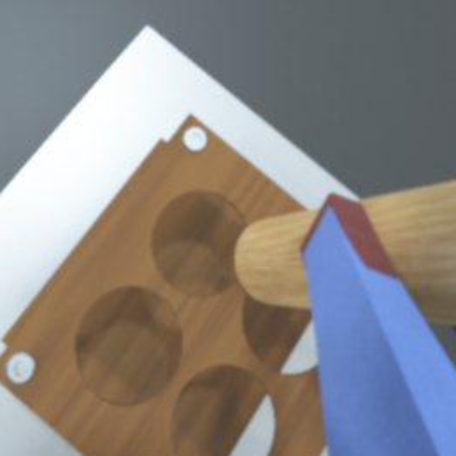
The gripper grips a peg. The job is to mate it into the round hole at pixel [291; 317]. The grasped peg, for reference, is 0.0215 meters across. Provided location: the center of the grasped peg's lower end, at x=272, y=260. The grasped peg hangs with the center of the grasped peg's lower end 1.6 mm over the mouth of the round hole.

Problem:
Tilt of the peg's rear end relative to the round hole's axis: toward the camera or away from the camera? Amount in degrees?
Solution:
3 degrees away

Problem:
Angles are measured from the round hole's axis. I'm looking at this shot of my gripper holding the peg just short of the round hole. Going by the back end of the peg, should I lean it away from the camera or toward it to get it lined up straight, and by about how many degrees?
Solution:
Toward the camera, 3°

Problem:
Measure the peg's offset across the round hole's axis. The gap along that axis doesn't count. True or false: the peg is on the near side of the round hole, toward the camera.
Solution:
True

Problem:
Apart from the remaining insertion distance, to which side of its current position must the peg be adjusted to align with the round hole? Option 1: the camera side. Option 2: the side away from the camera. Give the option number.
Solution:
2

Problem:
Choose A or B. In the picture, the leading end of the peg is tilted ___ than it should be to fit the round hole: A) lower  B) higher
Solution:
A

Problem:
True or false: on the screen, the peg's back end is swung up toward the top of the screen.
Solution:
True

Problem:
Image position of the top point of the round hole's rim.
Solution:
x=298, y=264

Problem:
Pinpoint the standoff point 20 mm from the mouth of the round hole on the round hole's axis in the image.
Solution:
x=322, y=328

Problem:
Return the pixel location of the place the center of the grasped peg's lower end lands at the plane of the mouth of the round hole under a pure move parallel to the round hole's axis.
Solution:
x=270, y=260
